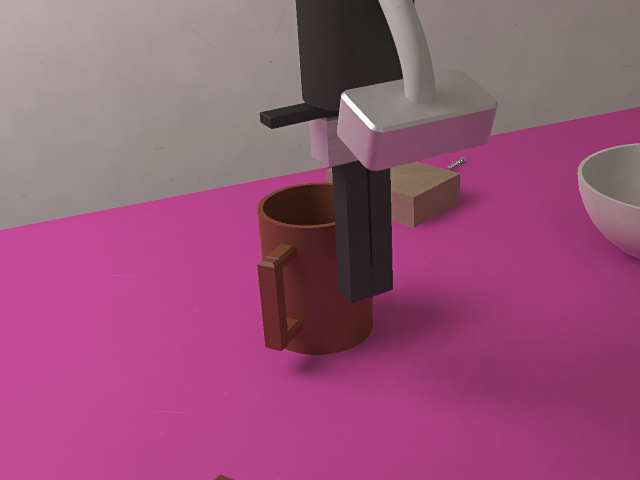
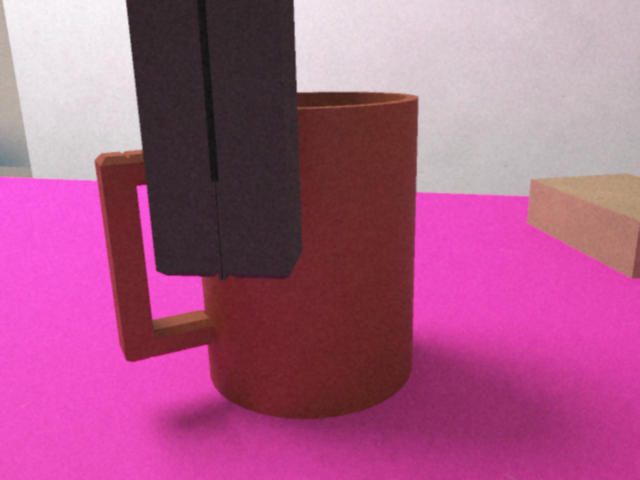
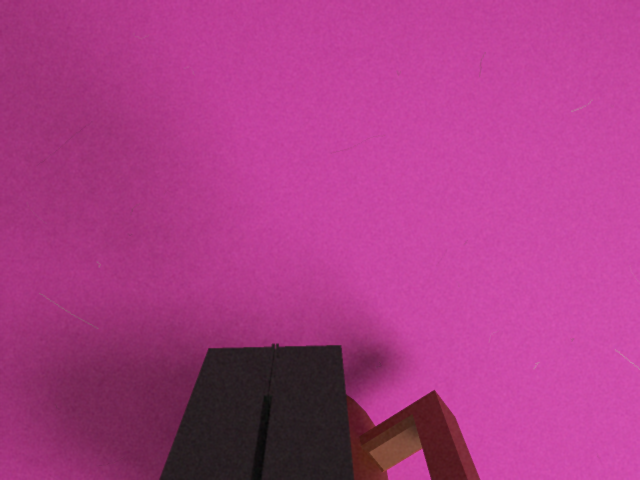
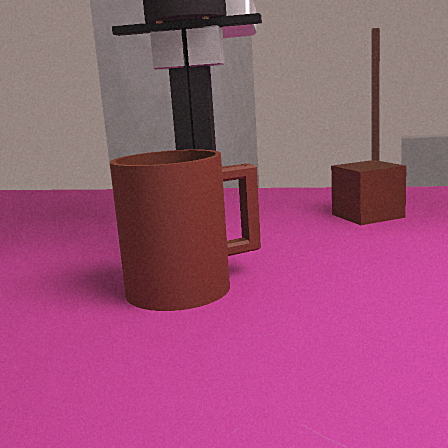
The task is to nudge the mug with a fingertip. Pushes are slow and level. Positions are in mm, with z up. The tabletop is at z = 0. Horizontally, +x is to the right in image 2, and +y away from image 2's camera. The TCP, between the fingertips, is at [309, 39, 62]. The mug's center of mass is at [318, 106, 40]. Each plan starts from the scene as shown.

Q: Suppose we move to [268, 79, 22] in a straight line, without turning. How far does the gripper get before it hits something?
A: About 48 mm

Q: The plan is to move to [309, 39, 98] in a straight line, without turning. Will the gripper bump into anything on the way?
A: No.

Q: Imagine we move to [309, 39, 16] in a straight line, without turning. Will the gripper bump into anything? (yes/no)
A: no

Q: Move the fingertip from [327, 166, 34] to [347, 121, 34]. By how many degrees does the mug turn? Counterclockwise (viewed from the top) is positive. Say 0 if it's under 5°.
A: -28

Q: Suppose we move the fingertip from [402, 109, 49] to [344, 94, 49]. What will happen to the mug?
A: It slides, and turns clockwise by about 10° (seen from above).

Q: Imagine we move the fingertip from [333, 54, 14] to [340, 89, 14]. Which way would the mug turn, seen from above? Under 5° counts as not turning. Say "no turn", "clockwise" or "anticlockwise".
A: anticlockwise

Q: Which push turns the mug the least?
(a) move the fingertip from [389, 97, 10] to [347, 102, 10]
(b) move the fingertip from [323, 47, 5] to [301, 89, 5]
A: (a)

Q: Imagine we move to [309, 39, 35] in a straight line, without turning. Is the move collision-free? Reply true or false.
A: true
